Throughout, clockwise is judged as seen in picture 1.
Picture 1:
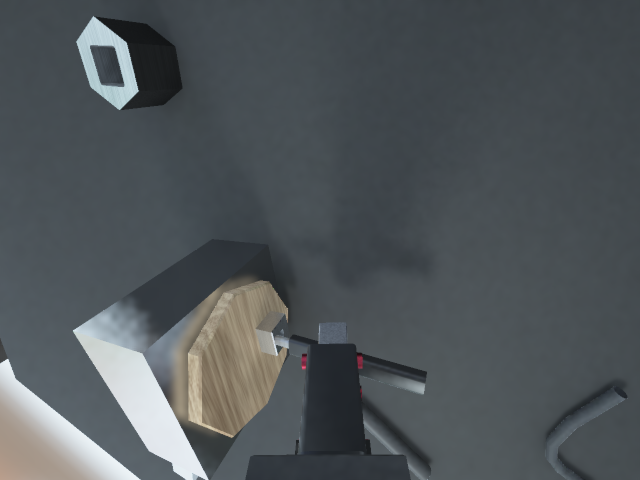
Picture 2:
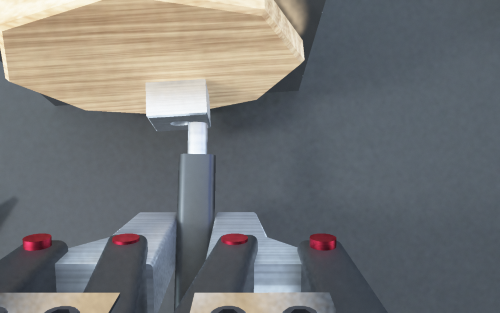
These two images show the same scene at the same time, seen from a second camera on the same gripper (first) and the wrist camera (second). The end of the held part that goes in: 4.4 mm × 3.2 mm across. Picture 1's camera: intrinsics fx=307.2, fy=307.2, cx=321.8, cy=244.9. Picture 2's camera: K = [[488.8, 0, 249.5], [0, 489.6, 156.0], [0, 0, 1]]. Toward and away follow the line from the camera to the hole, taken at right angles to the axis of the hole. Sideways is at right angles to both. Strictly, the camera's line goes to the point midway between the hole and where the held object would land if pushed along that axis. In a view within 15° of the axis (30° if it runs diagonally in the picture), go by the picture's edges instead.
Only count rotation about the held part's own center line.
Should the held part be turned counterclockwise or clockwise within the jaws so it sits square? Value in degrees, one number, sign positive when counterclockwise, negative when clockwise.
5
